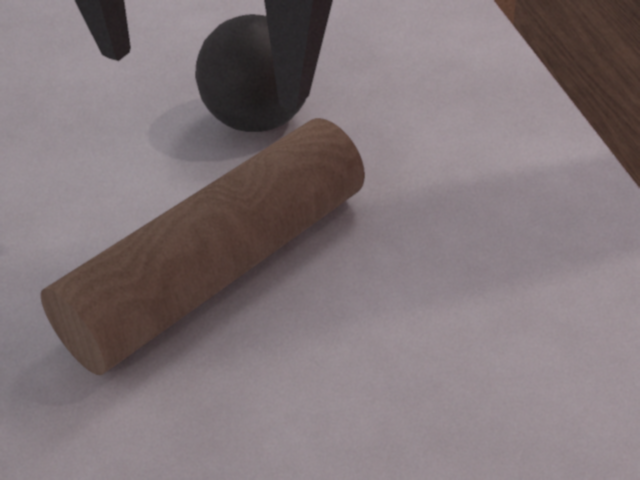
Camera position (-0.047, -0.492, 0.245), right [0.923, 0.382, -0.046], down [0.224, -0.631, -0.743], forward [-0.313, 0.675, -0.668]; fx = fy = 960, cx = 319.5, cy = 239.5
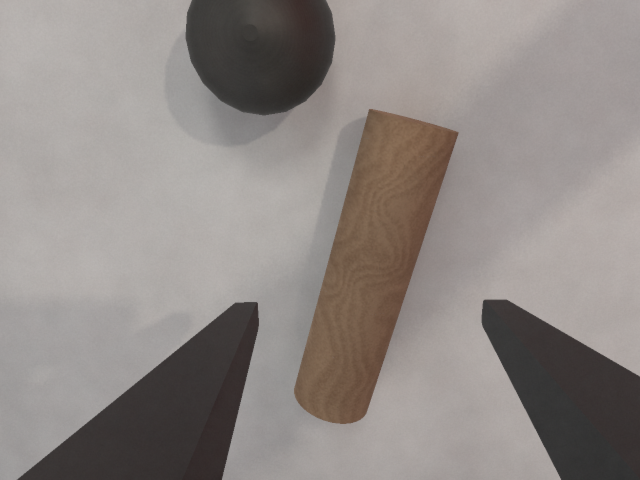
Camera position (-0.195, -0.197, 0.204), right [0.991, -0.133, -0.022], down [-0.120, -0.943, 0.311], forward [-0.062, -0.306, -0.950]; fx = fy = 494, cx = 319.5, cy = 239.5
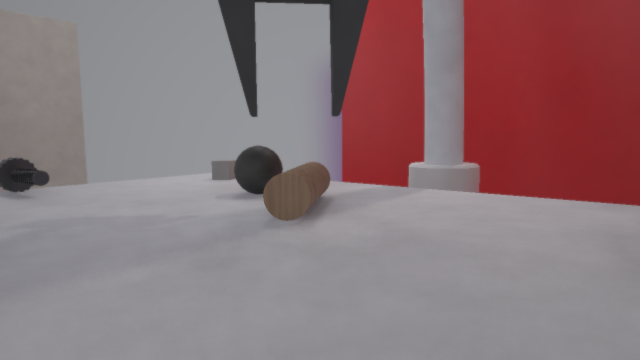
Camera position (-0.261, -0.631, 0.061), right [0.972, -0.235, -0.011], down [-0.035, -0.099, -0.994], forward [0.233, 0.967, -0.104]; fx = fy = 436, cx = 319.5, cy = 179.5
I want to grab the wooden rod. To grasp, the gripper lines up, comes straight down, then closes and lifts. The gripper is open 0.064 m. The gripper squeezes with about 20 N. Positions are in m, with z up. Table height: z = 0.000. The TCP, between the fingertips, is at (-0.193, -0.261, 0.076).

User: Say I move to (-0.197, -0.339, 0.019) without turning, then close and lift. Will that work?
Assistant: No
